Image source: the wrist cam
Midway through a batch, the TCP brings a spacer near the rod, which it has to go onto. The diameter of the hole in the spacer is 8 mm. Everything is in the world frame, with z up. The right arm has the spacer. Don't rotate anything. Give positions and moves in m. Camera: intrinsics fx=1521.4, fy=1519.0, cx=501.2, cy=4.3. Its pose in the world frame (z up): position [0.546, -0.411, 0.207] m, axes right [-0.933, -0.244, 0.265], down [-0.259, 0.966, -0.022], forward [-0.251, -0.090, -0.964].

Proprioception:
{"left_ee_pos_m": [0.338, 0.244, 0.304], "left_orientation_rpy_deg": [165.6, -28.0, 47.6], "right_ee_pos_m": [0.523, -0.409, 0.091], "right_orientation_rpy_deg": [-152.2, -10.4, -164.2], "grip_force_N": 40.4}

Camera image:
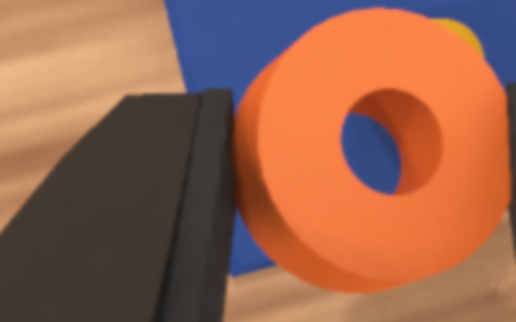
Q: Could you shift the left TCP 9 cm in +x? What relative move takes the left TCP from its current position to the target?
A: [0.090, 0.000, 0.000]
